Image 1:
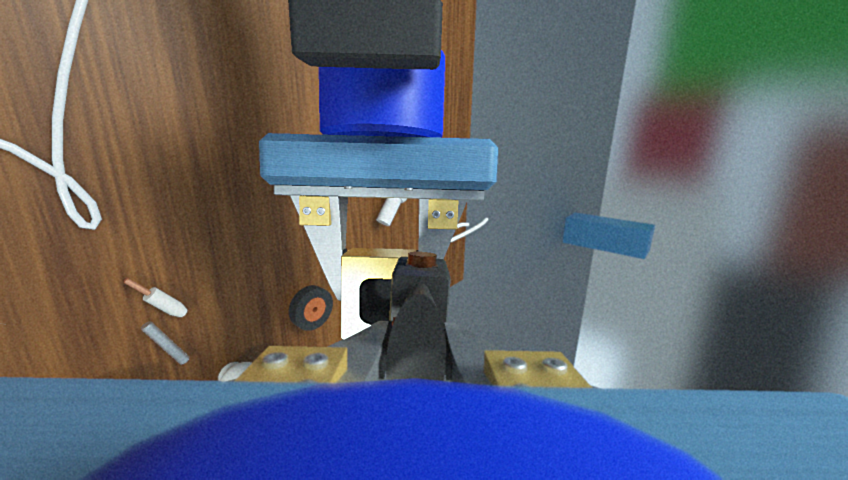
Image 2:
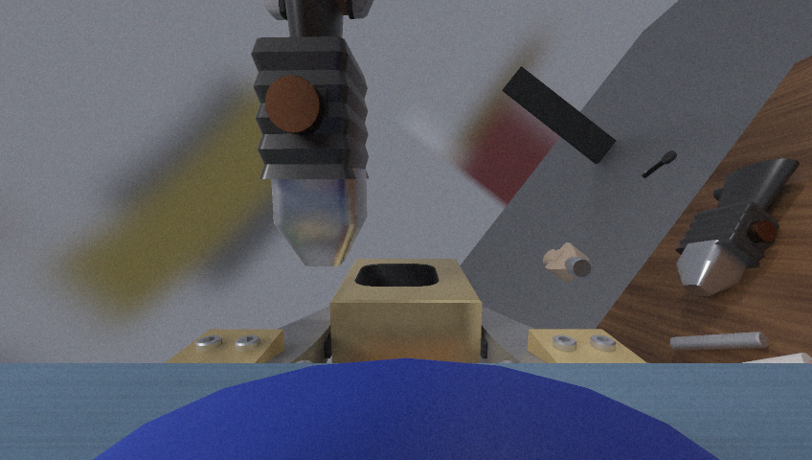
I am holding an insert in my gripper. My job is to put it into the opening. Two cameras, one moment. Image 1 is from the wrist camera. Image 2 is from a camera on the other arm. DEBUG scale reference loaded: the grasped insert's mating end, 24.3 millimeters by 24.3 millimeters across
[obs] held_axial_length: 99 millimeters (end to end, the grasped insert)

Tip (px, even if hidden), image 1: [420, 281]
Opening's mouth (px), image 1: [382, 301]
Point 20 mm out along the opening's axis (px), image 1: [378, 313]
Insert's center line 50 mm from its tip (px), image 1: [419, 309]
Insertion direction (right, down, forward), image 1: [0.00, -0.12, 0.99]
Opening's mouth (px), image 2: [397, 273]
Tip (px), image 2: [325, 261]
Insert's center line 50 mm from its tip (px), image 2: [319, 94]
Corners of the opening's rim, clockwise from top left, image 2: [363, 264], [432, 264], [439, 285], [353, 285]
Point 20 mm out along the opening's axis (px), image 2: [397, 218]
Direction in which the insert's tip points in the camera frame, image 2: [0.00, 0.99, 0.15]
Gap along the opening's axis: 8.3 mm
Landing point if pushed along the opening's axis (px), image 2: [326, 287]
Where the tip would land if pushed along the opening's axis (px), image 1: [420, 277]

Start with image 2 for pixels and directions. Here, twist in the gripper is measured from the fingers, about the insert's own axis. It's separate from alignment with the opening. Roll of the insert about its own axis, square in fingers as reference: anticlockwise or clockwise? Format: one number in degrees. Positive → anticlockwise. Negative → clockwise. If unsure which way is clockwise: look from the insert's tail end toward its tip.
-2

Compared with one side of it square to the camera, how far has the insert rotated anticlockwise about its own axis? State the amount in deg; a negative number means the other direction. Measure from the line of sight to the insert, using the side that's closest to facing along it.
-16

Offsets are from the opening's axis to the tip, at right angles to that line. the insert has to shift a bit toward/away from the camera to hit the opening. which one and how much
away, 12.2 mm

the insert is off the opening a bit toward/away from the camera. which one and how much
toward, 12.2 mm

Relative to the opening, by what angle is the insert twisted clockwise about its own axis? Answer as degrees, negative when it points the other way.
2
